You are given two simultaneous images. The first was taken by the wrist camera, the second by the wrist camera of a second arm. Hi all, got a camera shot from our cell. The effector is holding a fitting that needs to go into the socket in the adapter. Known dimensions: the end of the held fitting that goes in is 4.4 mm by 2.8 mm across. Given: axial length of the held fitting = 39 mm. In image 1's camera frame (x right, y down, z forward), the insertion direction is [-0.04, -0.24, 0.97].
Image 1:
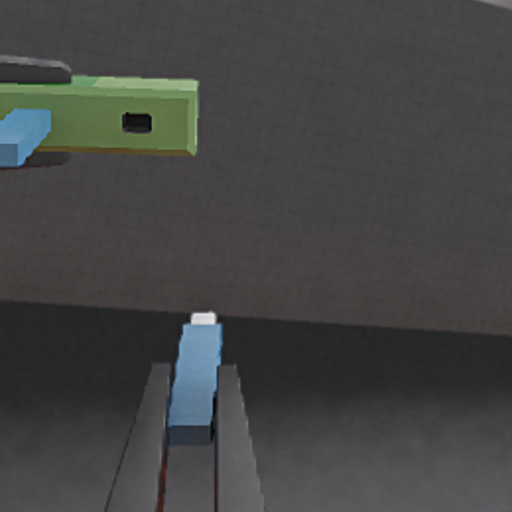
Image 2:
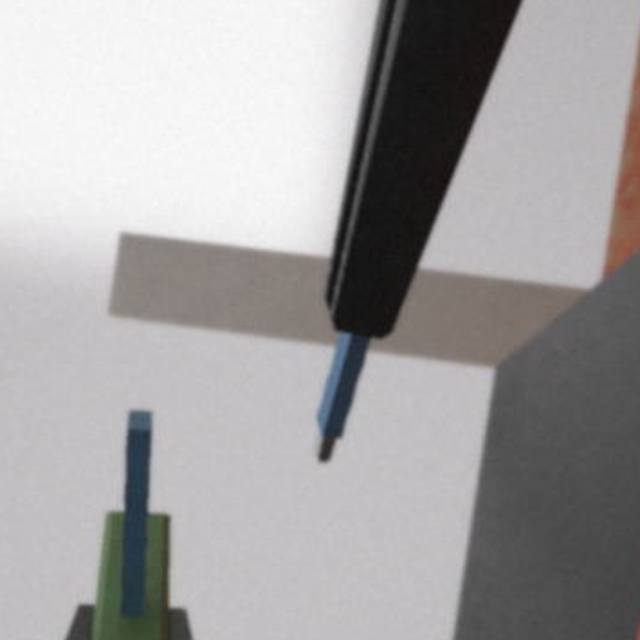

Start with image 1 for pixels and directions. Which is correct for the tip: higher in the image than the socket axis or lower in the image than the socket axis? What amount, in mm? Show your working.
Tip at (204, 318), socket at (136, 123)
Gap along the axis ≈ 10.9 mm
Pushed straight in, it lands at (205, 299)
Its miss has a component of 176.4 px toward the bottom of the picture
Scale that way ≈ 5.36 px/mm
Offset = 176.4 / 5.36 = 32.9 mm
Answer: Lower, 32.9 mm
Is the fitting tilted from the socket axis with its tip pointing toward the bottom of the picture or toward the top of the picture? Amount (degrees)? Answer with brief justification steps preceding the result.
Tip at (204, 318)
30 mm back along its center line: (193, 403)
If it were straight, that would be at (201, 381)
The difference has a component of 21.6 px toward the bottom of the picture
At about 6.18 px/mm, that's 21.6 / 6.18 = 3.5 mm
Its back end leans asin(3.5 / 30) = 7° that way, so its tip points toward the top of the picture
Answer: Up, 7°
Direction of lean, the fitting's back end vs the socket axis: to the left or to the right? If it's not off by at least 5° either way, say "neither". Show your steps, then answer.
Tip at (204, 318)
30 mm back along its center line: (193, 403)
If it were straight, that would be at (201, 381)
The difference has a component of 7.5 px to the left
At about 6.61 px/mm, that's 7.5 / 6.61 = 1.1 mm
Its back end leans asin(1.1 / 30) = 2° that way, so its tip points to the right
Answer: neither
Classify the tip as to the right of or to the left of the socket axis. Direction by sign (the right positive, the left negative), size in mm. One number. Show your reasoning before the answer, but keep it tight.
Tip at (204, 318), socket at (136, 123)
Gap along the axis ≈ 10.9 mm
Pushed straight in, it lands at (205, 299)
Its miss has a component of 64.7 px to the right
Scale that way ≈ 5.53 px/mm
Offset = 64.7 / 5.53 = 11.7 mm
Answer: 11.7
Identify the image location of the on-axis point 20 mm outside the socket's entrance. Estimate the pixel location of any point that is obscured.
(127, 143)
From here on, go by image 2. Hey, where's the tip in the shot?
(320, 457)
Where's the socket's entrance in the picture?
(136, 540)
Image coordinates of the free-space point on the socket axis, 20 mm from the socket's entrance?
(141, 439)
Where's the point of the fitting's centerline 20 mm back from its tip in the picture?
(348, 359)
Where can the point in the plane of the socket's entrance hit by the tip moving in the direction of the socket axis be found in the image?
(313, 508)
